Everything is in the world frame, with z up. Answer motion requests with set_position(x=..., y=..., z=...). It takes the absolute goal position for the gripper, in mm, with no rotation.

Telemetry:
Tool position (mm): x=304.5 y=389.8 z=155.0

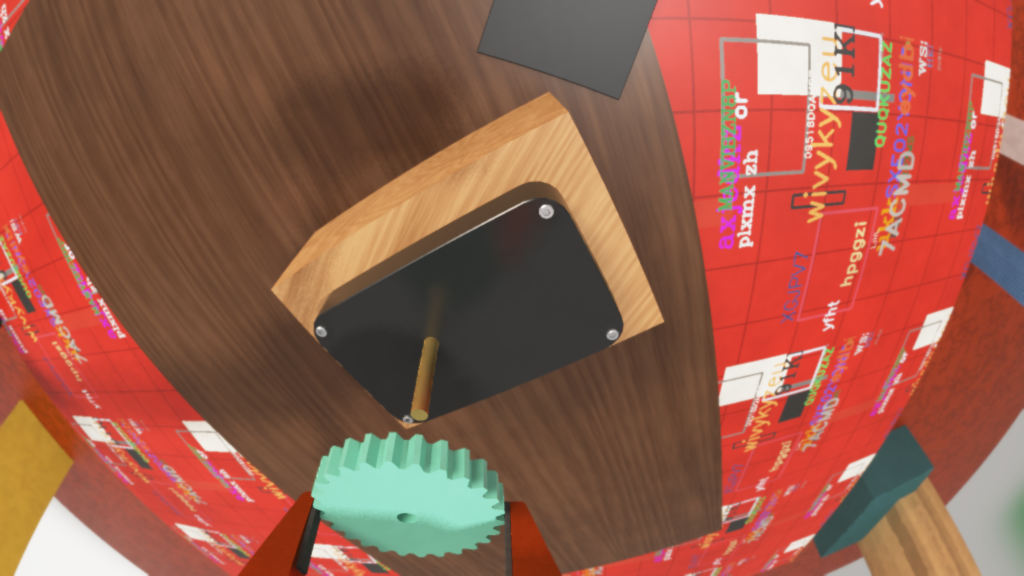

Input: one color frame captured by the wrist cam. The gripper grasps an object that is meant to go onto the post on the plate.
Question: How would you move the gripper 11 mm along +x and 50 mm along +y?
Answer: set_position(x=315.5, y=439.8, z=155.0)

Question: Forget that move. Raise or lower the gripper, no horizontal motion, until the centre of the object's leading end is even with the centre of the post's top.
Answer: set_position(x=304.5, y=389.8, z=131.0)
